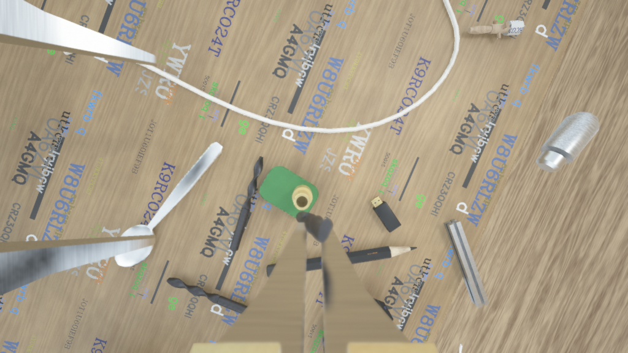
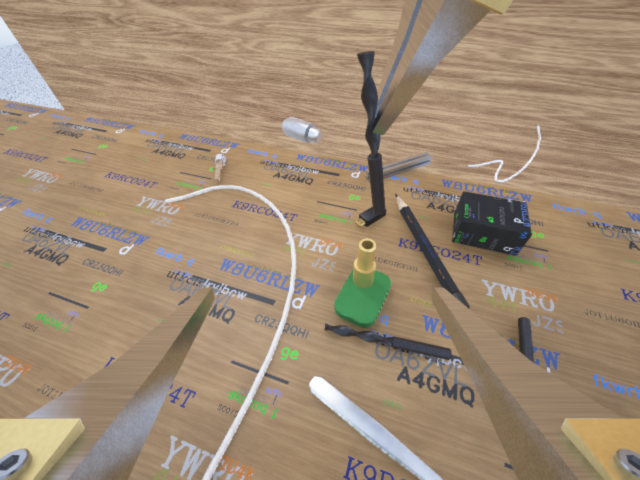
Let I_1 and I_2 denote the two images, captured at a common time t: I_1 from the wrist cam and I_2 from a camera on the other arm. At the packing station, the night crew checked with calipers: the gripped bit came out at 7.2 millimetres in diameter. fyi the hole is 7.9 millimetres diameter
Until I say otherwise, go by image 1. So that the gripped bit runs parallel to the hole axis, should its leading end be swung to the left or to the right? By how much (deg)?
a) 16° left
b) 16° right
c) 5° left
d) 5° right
d
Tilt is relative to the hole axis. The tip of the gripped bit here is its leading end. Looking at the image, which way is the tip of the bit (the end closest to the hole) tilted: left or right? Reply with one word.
left
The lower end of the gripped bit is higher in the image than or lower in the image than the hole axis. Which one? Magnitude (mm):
Lower, 4.5 mm
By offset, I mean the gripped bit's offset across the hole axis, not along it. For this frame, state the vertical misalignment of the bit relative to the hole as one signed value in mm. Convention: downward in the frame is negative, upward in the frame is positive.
-4.5 mm
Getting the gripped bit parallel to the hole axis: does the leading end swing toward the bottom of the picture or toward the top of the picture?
Up
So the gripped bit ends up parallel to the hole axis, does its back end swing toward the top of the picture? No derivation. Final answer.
No
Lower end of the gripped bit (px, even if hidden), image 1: x=302, y=217
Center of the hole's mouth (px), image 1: x=302, y=201
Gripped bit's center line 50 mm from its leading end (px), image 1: x=311, y=222
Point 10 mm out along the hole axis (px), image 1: x=301, y=204
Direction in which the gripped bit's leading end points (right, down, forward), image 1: [-0.12, 0.10, 0.99]
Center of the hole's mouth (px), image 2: x=367, y=244
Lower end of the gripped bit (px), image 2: x=379, y=211
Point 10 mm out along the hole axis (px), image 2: x=368, y=234
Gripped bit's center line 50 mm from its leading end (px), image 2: x=372, y=131
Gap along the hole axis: 29.0 mm
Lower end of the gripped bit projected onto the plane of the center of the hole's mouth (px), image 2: x=374, y=243
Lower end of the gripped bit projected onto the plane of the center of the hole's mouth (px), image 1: x=302, y=208
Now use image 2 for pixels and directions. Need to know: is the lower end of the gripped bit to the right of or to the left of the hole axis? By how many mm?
Right, 4.2 mm
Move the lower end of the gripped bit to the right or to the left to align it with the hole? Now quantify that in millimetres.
Left, 4.2 mm
